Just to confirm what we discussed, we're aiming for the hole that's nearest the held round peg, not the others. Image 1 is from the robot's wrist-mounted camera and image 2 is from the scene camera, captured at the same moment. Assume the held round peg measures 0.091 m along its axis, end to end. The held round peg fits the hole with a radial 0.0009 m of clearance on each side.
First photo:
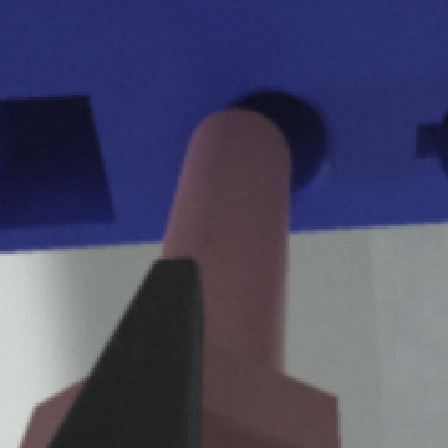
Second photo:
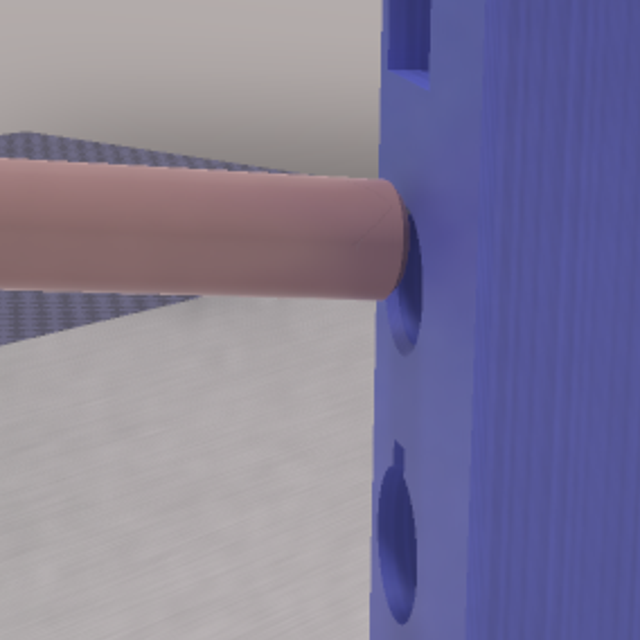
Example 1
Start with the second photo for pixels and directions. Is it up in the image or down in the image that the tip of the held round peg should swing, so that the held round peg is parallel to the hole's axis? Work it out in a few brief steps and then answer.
Tip at (390, 240)
50 mm back along its center line: (46, 226)
If it were straight, that would be at (39, 247)
The difference has a component of 20.3 px up in the image
At about 7.26 px/mm, that's 20.3 / 7.26 = 2.8 mm
Its tail end leans asin(2.8 / 50) = 3° that way, so its tip points down in the image
Final answer: Up

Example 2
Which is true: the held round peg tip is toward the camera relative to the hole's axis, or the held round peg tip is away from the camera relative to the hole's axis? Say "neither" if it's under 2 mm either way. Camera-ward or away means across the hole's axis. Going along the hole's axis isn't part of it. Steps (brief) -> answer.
The second photo: tip at (390, 240), hole at (403, 280)
The first photo: tip at (239, 158), hole at (273, 151)
Let g be the gap along the axis, d the offset away from the second photo's camera, and s the offset downward in the second photo
s ≈ -5.9 mm
In the second photo it looks 1.6 mm out along the axis: 0.97 g + 0.25 d = 1.6
In the first photo it looks 0.6 mm out along the axis: 0.46 g + 0.88 d - 0.14 s = 0.6
Solving: g = 2.0 mm, d = -1.3 mm
Final answer: neither

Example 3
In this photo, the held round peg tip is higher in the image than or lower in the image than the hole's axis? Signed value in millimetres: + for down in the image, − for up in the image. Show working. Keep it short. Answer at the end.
Tip at (390, 240), hole at (403, 280)
Gap along the axis ≈ 2.0 mm
Pushed straight in, it lands at (404, 240)
Its miss has a component of 39.6 px up in the image
Scale that way ≈ 6.75 px/mm
Offset = 39.6 / 6.75 = 5.9 mm
Final answer: -5.9

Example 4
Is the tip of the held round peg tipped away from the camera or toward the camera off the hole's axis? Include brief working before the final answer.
If it were straight, the held round peg would be seen about 76° from end-on
It's seen about 69° from end-on
Its tail end leans 76 - 69 = 7° toward the camera, so its tip points away from the camera
Final answer: Away
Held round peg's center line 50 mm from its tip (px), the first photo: (218, 311)
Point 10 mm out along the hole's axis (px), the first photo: (277, 179)
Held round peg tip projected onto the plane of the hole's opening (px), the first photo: (239, 152)
